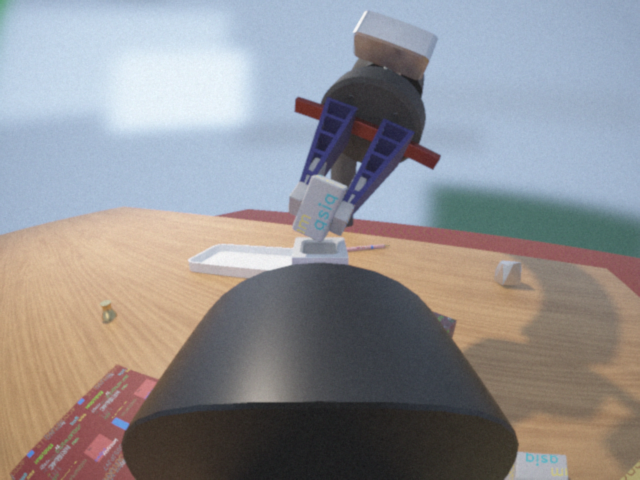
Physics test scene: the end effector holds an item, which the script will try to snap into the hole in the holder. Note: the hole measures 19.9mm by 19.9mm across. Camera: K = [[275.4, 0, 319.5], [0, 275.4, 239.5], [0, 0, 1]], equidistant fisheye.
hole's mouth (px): (320, 246)
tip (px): (309, 232)
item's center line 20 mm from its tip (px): (323, 200)
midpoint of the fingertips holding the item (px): (315, 217)
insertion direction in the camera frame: [0.00, 0.94, 0.35]
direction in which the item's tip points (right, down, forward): [-0.37, 0.87, 0.32]
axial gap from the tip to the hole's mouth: 8 mm
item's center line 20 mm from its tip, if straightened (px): (309, 197)
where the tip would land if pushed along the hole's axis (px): (310, 245)
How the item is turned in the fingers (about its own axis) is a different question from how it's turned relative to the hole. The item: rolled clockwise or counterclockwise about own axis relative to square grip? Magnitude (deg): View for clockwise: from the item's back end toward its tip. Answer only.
0 degrees
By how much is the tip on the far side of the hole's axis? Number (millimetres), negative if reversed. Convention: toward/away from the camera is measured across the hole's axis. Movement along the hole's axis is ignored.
+1
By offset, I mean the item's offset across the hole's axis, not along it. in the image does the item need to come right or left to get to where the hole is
right
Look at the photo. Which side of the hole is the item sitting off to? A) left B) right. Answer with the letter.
A
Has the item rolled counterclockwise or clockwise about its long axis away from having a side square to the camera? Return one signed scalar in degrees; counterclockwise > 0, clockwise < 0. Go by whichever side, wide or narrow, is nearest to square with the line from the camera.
-8
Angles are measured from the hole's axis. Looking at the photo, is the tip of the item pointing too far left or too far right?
It's pointing too far left.
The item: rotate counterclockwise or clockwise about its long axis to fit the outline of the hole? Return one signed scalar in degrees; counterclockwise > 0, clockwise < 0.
+14
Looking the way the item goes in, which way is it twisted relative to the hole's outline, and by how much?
Clockwise, 14°
